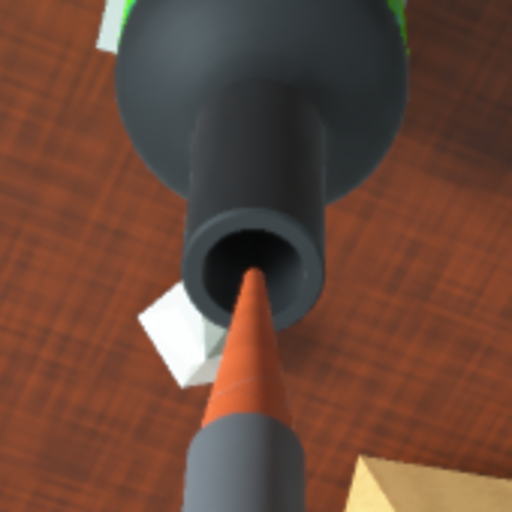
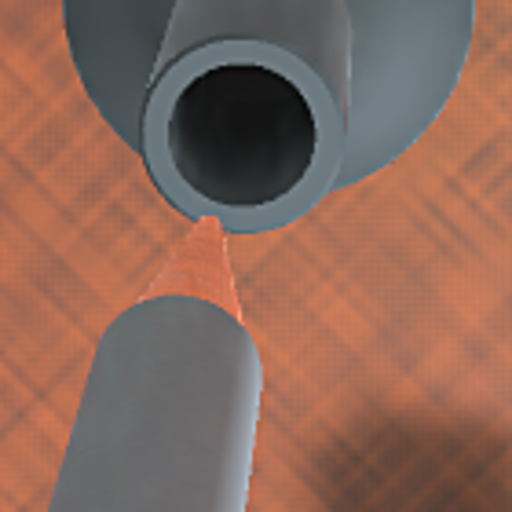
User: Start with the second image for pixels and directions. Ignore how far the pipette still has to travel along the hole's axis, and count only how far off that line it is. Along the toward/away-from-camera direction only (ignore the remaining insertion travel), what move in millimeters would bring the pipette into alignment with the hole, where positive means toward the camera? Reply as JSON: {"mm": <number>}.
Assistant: {"mm": 4.4}
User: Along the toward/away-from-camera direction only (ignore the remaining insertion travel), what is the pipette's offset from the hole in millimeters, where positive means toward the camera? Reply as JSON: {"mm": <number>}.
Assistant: {"mm": -4.4}
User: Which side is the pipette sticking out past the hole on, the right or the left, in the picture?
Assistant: left
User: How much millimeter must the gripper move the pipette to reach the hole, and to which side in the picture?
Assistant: 0.9 mm to the right
